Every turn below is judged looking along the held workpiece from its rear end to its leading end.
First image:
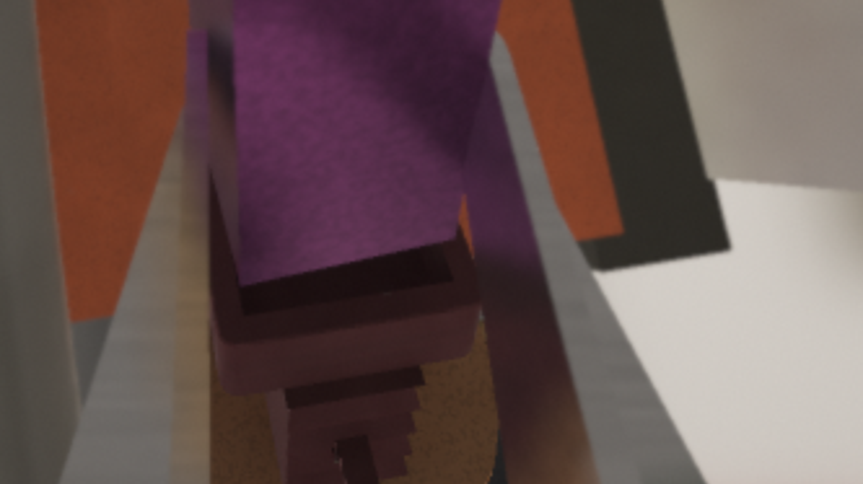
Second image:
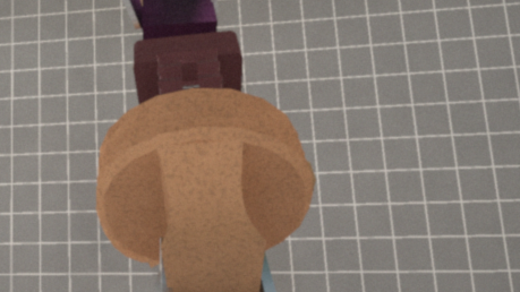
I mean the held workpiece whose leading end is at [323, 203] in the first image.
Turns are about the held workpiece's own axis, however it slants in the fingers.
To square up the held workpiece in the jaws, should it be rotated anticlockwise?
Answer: no
